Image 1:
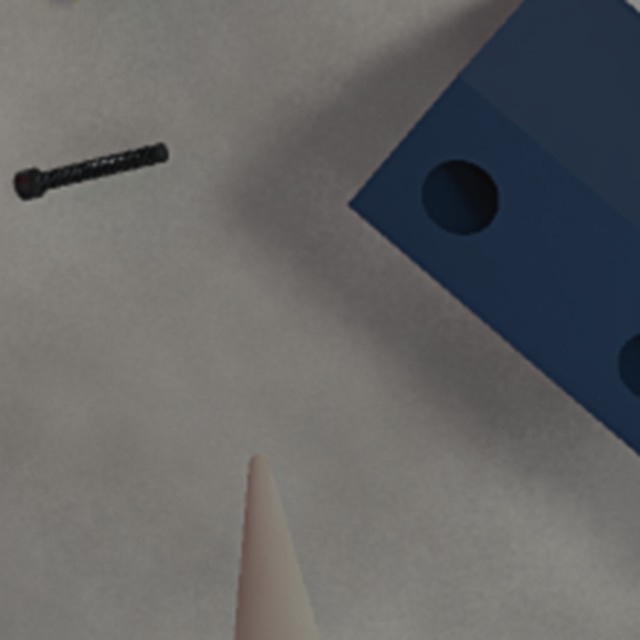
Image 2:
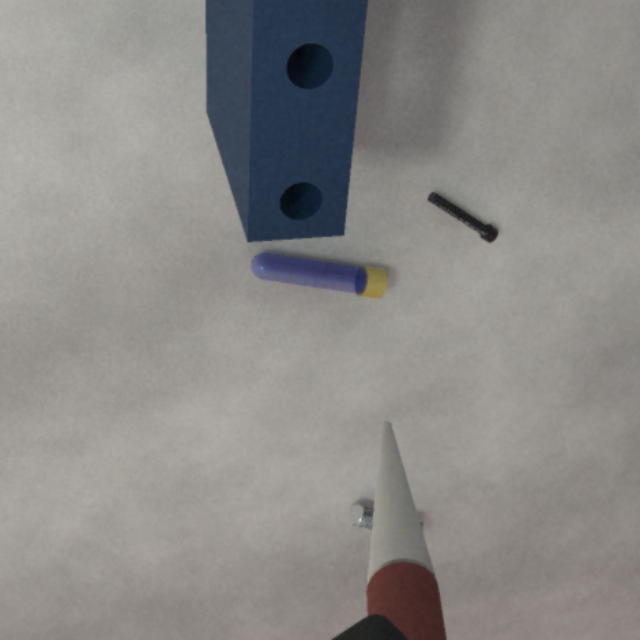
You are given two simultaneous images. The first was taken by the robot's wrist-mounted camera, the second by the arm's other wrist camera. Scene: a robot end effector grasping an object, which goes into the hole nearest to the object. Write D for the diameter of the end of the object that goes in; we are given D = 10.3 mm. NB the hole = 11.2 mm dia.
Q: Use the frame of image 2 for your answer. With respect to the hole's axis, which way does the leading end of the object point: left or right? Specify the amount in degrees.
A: Right, 7°

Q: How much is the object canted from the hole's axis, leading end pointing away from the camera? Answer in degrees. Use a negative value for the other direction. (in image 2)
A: 22
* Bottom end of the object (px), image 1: [259, 462]
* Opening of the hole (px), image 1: [460, 197]
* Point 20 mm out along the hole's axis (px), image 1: [420, 250]
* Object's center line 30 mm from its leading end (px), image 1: [274, 623]
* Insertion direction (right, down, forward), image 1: [0.37, -0.40, 0.84]
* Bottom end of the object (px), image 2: [386, 425]
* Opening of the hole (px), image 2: [301, 201]
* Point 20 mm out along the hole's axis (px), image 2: [319, 245]
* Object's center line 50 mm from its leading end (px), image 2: [401, 583]
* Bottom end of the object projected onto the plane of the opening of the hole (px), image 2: [296, 203]
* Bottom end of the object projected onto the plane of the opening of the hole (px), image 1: [463, 190]
